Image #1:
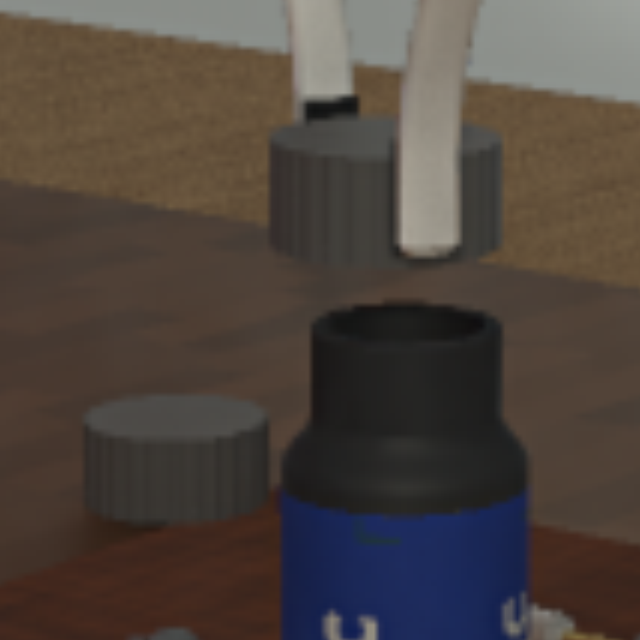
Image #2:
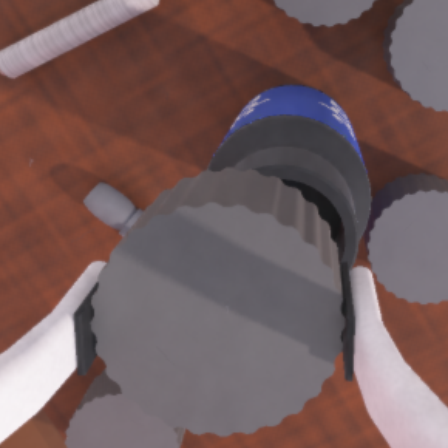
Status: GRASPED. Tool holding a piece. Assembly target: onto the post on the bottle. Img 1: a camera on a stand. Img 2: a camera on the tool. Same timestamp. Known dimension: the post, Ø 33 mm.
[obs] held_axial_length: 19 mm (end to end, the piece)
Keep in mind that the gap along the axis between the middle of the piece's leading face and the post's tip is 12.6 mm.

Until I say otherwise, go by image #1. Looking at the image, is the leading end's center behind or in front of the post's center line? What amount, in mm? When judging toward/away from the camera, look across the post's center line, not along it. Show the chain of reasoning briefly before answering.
Image #1: leading end at (385, 243), post at (406, 323)
Image #2: leading end at (233, 269), post at (281, 240)
Let g be the gap along the axis, d the offset away from image #1's camera, and s the offset to the right in image #1
s ≈ -3.7 mm
In image #1 it looks 14.0 mm out along the axis: 0.97 g + 0.23 d = 14.0
In image #2 it looks -8.3 mm across the axis (right is positive): -0.96 d + 0.28 s = -8.3
Solving: g = 12.6 mm, d = 7.6 mm
Answer: Behind, 7.6 mm

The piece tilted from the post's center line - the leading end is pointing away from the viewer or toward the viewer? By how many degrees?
0°
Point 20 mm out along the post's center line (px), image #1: (407, 210)
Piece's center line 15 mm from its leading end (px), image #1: (385, 158)
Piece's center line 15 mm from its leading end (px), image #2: (221, 311)
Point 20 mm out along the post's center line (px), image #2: (275, 286)
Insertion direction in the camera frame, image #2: [0.00, -0.18, 0.98]
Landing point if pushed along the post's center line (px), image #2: (241, 242)
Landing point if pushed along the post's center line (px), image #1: (385, 313)
